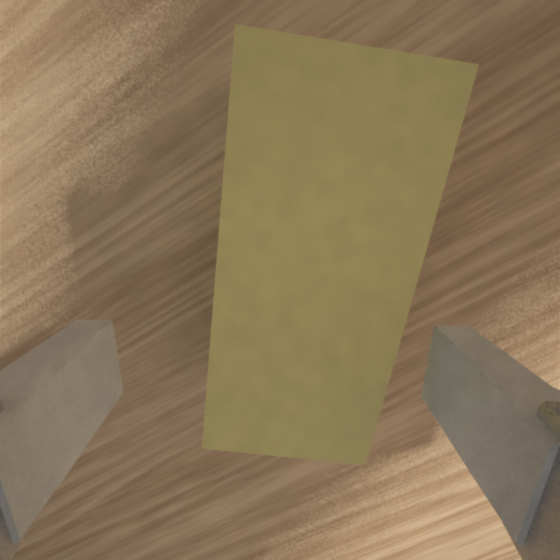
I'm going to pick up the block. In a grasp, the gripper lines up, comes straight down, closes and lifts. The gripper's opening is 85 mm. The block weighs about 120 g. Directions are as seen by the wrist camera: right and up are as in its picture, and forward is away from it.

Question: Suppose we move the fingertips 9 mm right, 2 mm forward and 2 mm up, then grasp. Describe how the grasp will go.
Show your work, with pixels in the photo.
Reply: Open fingertips: (152, 348) and (456, 352)
Their height above the table: 20 mm
Way in: clear.
The fingers overlap it by 10 mm from their tips.
Width at the pads: 47 mm
Once gripped, the pads press on it about 5° from head-on.
Weight: about 120 g
Center of mass: (308, 272), 21 mm horizontally from the middle of where it's gripped
The pads can hold that.
Answer: It's held firmly, and lifts cleanly.

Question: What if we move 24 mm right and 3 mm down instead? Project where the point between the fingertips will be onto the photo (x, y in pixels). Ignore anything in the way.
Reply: (361, 371)

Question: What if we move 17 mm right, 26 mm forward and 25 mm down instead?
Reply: (323, 414)

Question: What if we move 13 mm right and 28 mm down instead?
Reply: (322, 460)
